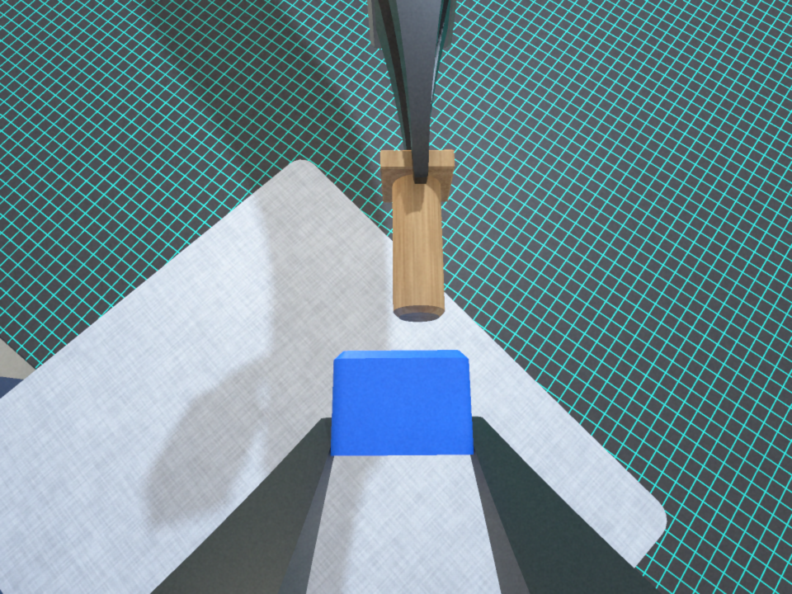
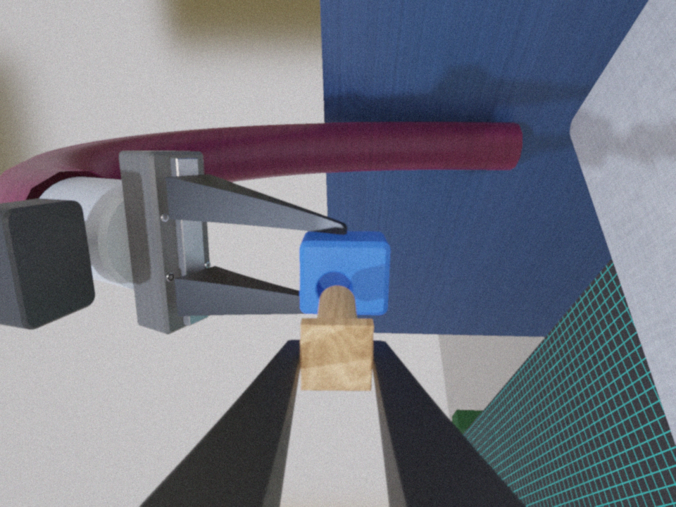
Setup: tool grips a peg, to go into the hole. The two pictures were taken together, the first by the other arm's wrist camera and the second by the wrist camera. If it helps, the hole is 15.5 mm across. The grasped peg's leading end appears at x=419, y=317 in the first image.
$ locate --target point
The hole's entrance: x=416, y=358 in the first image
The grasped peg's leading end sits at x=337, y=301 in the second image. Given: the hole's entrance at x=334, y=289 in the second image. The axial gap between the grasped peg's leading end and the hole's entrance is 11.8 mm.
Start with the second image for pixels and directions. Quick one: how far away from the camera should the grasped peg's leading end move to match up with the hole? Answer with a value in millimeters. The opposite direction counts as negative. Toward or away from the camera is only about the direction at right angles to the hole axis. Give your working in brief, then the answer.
The second image: tip at x=337, y=301, hole at x=334, y=289
The first image: tip at x=419, y=317, hole at x=416, y=358
Let g be the gap along the axis, d the offset away from the second image's camera, and s the offset to the right in the second image
s ≈ 1.4 mm
In the second image it looks 4.8 mm out along the axis: 0.33 g + 0.94 d - 0.01 s = 4.8
In the first image it looks 11.4 mm out along the axis: 0.99 g - 0.15 s = 11.4
Solving: g = 11.7 mm, d = 1.0 mm
Answer: -1.0
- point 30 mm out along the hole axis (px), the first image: x=414, y=255
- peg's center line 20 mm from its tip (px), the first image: x=417, y=251
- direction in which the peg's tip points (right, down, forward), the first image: [0.01, 0.96, -0.29]
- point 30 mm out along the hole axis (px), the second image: x=333, y=317
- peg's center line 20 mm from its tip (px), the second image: x=337, y=321
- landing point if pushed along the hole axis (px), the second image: x=337, y=291
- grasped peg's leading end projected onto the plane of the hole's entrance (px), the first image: x=419, y=359
